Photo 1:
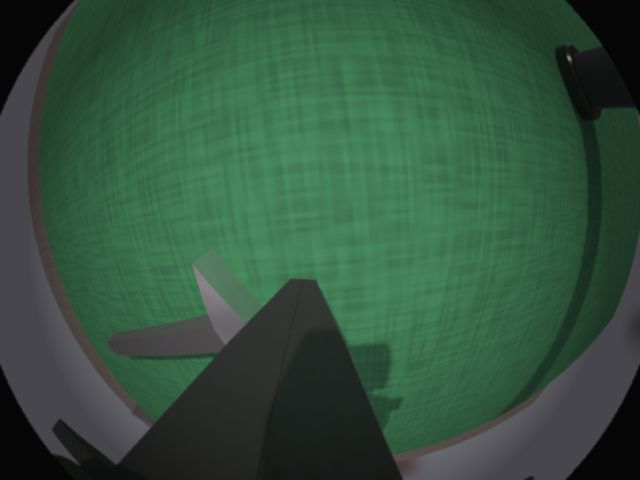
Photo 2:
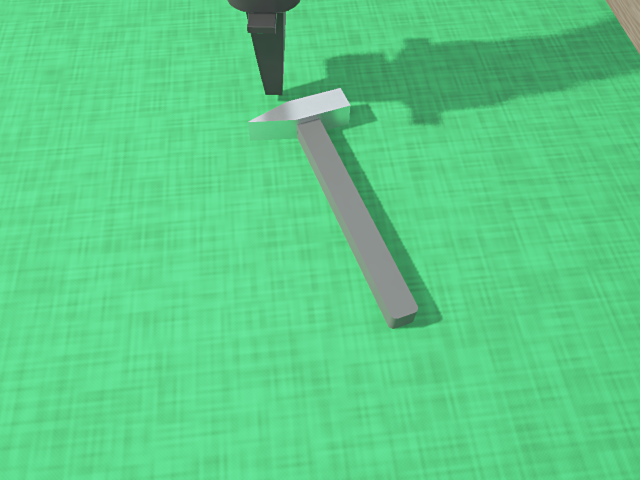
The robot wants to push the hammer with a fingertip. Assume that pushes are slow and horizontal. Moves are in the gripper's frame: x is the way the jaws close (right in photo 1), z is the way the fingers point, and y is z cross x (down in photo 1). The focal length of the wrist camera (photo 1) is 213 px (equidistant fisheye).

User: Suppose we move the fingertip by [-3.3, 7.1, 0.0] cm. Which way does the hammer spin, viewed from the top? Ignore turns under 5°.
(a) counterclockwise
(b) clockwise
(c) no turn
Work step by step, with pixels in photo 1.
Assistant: The push goes from [303, 290] to [260, 366].
In photo 1, it goes mostly down.
The center of mass is at [230, 335].
The push's line passes right of the center of mass.
Pushing down, right of the center of mass, turns it clockwise.
Answer: b
